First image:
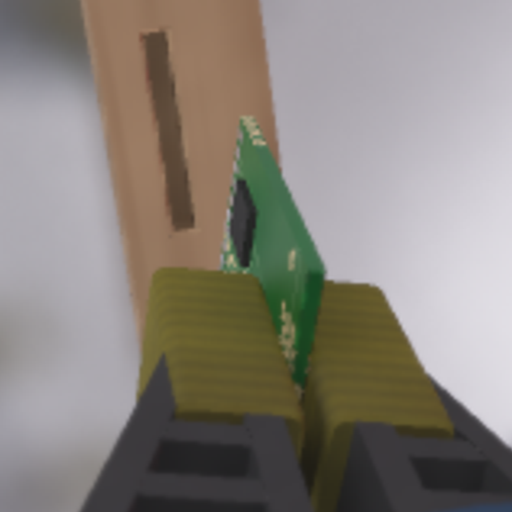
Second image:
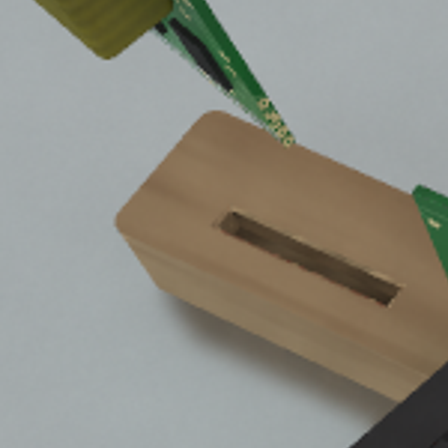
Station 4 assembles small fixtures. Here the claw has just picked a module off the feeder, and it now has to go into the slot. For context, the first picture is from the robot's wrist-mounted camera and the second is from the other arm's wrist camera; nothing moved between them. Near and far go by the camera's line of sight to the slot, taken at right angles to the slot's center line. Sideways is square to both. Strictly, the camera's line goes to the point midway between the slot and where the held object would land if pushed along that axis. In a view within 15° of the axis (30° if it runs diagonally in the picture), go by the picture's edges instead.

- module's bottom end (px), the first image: (229, 236)
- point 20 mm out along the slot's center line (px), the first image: (190, 171)
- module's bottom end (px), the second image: (219, 83)
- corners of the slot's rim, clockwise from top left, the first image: (143, 34), (166, 30), (196, 229), (174, 233)
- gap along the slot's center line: 47.1 mm
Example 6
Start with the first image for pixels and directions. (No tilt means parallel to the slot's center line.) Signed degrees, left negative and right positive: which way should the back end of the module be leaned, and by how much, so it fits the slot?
+4.3°
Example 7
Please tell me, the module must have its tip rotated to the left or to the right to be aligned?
To the left.
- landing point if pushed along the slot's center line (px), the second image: (310, 253)
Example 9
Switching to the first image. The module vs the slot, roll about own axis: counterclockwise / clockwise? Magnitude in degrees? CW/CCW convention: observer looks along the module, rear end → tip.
clockwise, 14.7°
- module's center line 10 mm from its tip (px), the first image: (239, 267)
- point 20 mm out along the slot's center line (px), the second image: (271, 188)
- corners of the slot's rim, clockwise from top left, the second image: (229, 207), (400, 285), (386, 304), (215, 225)
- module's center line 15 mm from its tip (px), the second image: (179, 24)
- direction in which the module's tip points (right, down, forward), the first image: [0.01, -0.41, 0.91]
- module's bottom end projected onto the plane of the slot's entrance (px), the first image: (174, 135)
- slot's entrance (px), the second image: (306, 255)
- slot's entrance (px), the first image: (170, 134)
